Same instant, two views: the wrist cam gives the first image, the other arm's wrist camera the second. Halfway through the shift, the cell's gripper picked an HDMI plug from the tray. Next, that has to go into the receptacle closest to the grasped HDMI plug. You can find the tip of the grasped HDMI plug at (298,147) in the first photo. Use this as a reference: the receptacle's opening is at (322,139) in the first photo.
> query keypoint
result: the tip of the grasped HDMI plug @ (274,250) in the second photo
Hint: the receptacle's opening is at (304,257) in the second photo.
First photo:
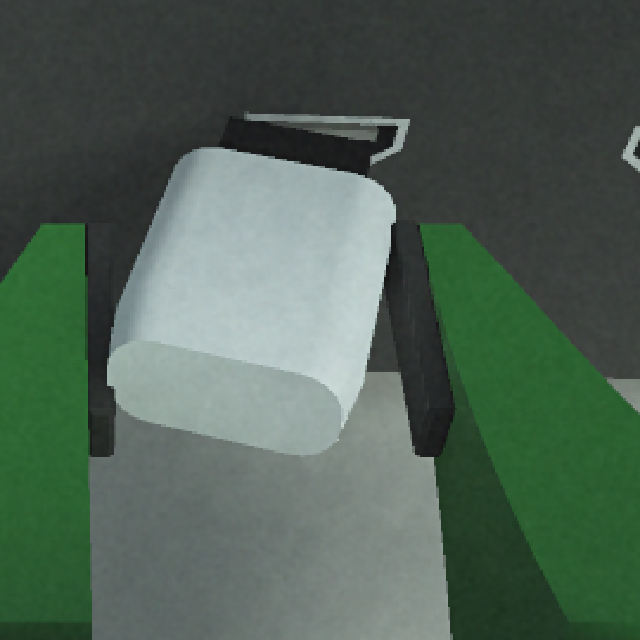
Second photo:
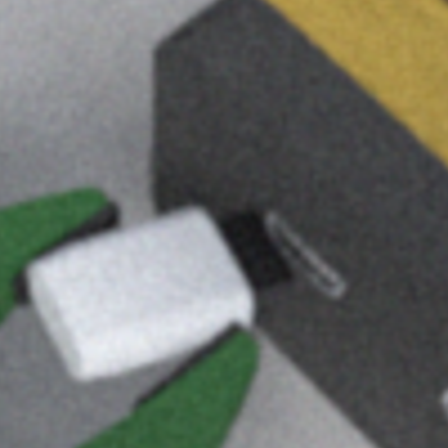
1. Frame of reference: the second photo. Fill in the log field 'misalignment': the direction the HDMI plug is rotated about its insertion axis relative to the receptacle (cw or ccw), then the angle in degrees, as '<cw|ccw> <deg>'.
ccw 3

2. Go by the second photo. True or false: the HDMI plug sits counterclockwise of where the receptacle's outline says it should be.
True.
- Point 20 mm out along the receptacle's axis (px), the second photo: (207,336)
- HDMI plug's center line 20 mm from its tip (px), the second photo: (156,288)
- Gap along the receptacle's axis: 3.5 mm
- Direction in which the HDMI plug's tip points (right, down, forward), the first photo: [0.28, -0.54, 0.79]
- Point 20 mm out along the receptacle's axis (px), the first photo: (347,297)

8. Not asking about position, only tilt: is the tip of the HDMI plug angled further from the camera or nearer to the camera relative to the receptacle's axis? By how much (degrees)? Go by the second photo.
Further, 5°
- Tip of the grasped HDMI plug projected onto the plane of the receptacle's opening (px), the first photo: (295,121)
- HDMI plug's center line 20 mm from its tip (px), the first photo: (260,272)

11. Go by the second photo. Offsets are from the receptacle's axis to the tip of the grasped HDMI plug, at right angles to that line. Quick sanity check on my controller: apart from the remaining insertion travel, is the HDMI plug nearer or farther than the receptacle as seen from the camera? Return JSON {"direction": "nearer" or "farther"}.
{"direction": "nearer"}

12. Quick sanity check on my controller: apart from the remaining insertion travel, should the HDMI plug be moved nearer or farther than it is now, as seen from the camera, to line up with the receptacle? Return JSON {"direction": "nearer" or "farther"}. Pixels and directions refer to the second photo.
{"direction": "farther"}
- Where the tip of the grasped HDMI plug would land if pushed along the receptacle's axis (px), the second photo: (291,236)
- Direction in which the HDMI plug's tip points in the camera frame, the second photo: [0.90, -0.33, 0.27]

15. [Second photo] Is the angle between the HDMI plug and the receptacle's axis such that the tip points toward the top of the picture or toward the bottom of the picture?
Down

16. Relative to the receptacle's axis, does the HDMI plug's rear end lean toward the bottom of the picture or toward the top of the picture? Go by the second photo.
Up
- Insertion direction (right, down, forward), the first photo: [0.00, -0.72, 0.69]

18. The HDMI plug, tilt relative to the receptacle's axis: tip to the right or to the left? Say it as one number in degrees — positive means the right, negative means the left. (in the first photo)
+14

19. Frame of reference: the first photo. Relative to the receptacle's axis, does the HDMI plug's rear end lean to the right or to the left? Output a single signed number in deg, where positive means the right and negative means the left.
-14

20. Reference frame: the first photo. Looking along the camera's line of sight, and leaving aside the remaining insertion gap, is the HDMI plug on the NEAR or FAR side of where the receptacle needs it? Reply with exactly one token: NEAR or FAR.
NEAR

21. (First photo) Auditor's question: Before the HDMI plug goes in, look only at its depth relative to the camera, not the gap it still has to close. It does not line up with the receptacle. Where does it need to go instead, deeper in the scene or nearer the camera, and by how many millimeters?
Deeper in the scene, 3.2 mm

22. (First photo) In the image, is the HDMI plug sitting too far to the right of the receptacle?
No

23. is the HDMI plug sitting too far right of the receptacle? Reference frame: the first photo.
no
